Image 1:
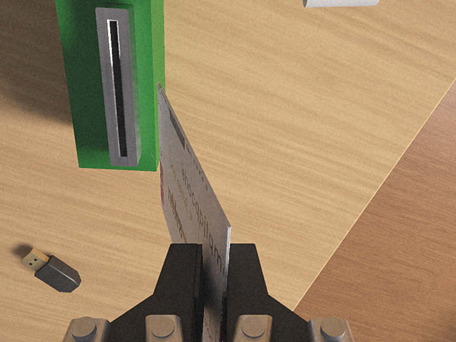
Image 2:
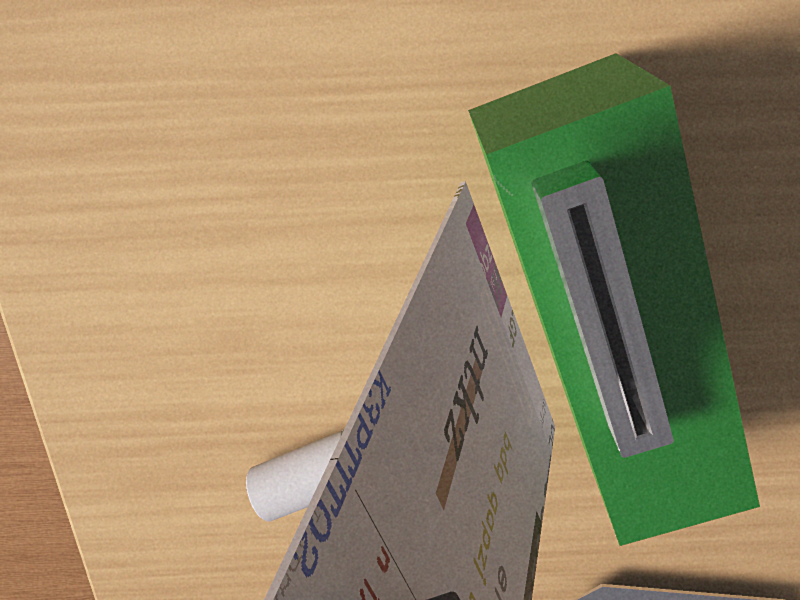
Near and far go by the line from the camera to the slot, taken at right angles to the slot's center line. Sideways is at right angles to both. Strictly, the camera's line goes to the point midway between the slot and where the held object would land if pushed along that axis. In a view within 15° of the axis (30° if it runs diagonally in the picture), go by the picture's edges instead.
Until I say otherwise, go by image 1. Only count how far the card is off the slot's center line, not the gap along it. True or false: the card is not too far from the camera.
False

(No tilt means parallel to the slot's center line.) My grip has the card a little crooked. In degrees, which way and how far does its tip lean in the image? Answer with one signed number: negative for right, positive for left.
15°

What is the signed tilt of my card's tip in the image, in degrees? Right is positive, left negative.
-15°

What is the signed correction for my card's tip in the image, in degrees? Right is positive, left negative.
15°

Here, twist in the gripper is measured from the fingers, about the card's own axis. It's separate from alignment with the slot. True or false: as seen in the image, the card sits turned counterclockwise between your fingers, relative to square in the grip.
False

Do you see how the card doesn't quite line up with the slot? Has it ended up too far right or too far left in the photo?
It's ended up too far right.
